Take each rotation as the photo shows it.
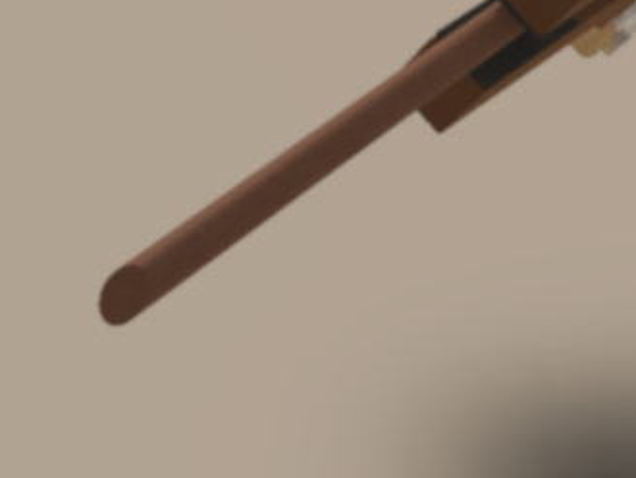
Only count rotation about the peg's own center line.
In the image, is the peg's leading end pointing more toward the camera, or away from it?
toward
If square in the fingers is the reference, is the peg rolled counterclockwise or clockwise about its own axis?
counterclockwise
